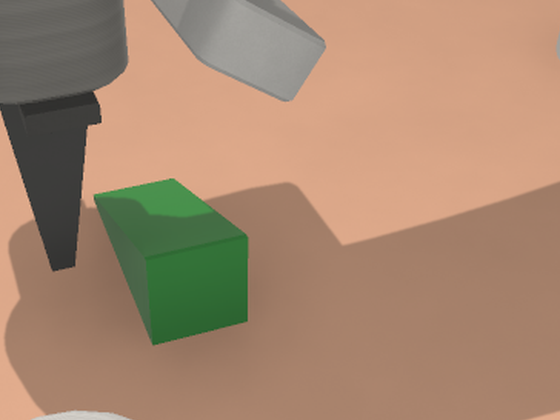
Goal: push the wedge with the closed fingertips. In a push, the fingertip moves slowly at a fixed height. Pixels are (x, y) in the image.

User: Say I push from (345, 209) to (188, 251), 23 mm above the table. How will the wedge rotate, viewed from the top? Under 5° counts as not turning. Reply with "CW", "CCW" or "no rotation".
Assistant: CW
